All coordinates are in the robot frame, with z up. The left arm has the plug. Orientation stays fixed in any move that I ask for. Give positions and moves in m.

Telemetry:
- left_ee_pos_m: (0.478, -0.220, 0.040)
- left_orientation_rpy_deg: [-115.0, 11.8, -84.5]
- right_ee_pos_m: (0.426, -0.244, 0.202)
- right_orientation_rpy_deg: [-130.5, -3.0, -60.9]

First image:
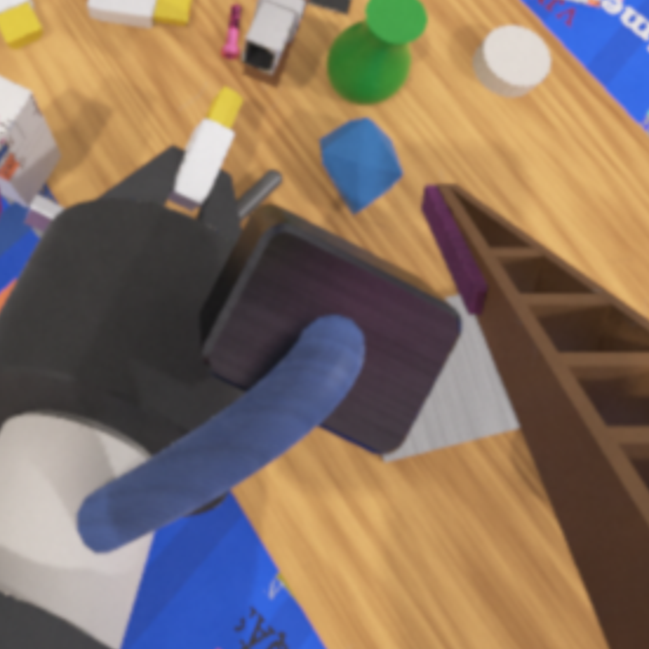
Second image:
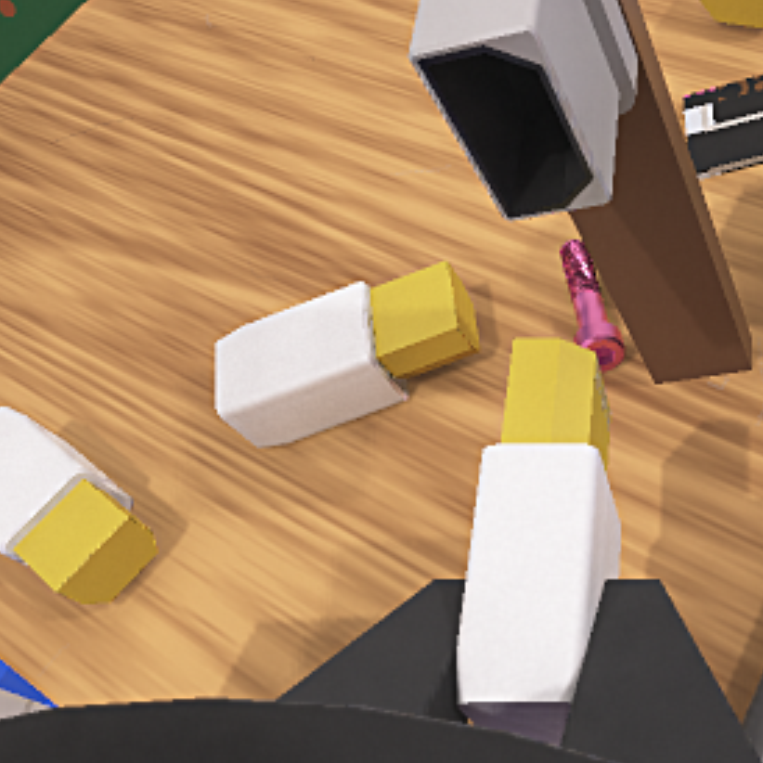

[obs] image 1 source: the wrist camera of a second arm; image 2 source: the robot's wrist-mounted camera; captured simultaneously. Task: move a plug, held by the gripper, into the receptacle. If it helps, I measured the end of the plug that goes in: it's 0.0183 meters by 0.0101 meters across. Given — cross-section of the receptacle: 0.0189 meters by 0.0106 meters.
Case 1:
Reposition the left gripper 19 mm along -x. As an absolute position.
(0.459, -0.220, 0.040)
